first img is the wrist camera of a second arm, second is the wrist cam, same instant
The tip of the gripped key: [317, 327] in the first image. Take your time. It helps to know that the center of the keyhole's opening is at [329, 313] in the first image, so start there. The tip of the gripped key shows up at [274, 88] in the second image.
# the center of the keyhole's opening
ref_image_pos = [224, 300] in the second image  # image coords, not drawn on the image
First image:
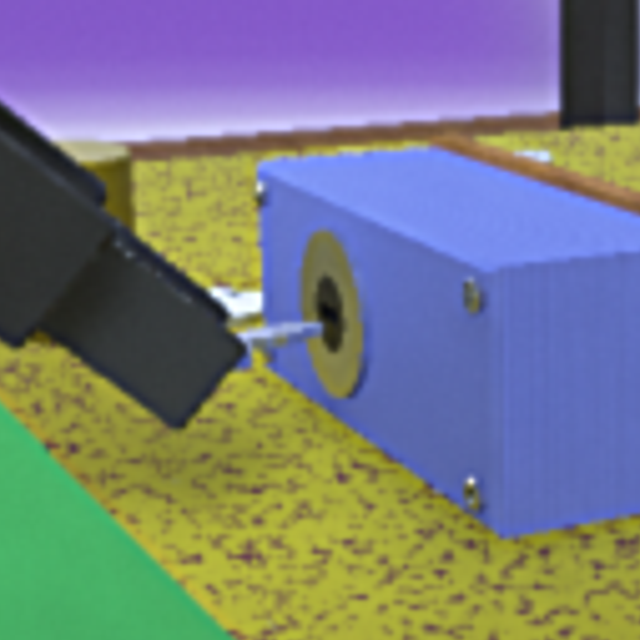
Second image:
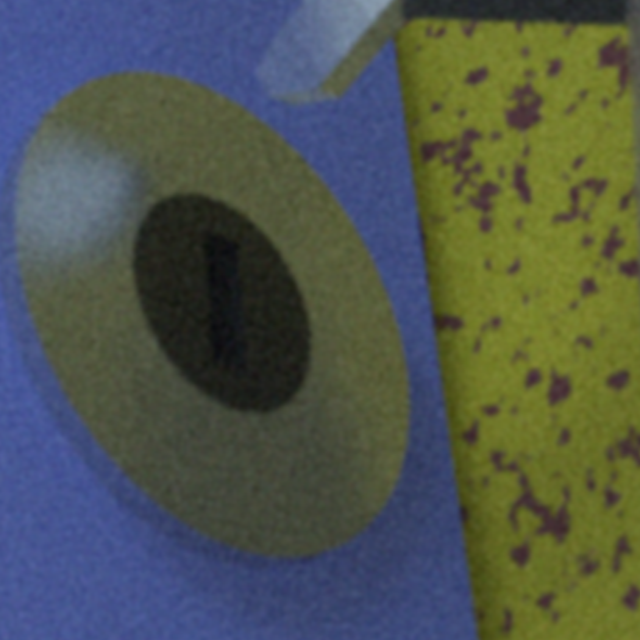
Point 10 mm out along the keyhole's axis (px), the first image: [275, 320]
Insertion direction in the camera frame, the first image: [0.89, -0.12, 0.45]
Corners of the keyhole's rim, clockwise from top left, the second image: [202, 229], [237, 243], [246, 373], [210, 360]
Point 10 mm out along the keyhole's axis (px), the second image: [344, 226]
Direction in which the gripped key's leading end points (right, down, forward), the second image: [-0.58, 0.74, 0.34]
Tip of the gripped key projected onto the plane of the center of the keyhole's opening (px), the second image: [203, 137]
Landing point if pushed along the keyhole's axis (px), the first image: [353, 323]
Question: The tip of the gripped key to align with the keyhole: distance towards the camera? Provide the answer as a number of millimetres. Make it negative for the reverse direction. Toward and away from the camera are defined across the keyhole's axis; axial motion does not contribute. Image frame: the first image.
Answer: -11
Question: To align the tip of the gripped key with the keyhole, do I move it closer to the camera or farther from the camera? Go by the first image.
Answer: Farther
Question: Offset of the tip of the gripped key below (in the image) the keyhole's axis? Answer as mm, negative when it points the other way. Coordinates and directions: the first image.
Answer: 2
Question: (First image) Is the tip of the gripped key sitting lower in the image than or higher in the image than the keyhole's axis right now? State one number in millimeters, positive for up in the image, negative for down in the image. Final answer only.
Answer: -2
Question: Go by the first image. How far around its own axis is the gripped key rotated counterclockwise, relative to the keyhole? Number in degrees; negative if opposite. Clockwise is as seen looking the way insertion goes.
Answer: 3
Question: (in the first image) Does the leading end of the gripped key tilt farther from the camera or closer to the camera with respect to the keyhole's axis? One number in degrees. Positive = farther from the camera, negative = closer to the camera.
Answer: 19
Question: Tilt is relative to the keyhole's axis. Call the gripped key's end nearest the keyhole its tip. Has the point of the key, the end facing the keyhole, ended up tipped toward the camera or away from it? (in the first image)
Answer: Away from it
